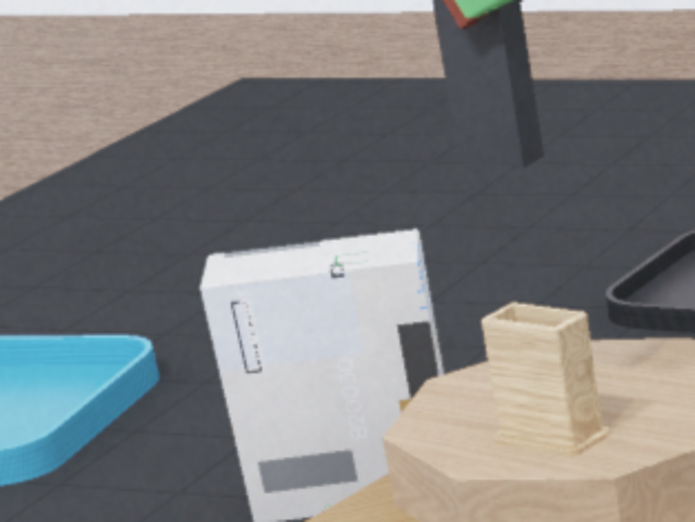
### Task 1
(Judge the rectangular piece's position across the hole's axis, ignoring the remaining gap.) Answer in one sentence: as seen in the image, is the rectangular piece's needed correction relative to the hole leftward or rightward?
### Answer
Its needed correction is rightward.
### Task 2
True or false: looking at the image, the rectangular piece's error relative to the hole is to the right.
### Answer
False
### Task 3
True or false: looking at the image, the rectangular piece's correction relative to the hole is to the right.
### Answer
True
